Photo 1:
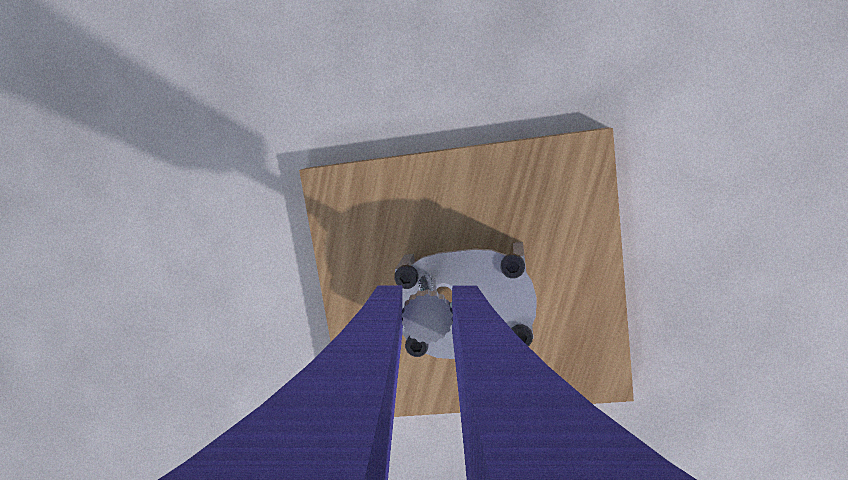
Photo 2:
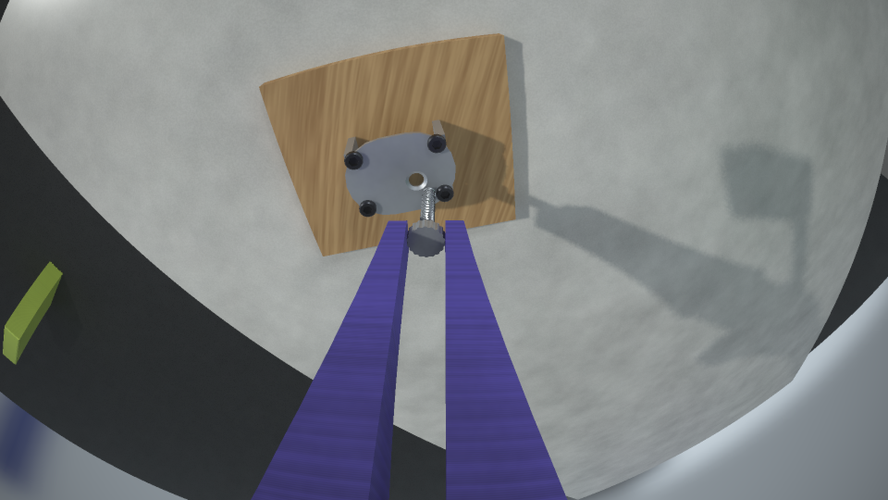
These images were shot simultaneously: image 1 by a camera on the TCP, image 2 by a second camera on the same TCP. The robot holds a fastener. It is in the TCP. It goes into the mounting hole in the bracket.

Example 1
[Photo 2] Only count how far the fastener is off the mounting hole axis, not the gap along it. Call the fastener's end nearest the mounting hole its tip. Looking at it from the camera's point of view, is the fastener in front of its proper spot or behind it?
behind
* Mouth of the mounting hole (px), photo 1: (443, 296)
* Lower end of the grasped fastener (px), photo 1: (427, 282)
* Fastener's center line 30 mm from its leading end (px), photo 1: (427, 318)
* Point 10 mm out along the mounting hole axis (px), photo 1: (439, 308)
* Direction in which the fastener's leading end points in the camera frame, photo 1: [0.00, -0.21, 0.98]
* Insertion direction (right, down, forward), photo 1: [0.13, -0.22, 0.97]
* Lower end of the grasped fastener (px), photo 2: (429, 192)
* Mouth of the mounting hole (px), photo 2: (416, 180)
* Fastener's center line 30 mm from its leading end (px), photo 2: (425, 242)
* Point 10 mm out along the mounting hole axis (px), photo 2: (418, 194)
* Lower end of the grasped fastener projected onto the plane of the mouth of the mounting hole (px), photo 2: (428, 190)
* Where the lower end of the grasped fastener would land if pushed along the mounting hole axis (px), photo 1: (428, 280)

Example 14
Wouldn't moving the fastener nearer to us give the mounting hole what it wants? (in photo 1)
No
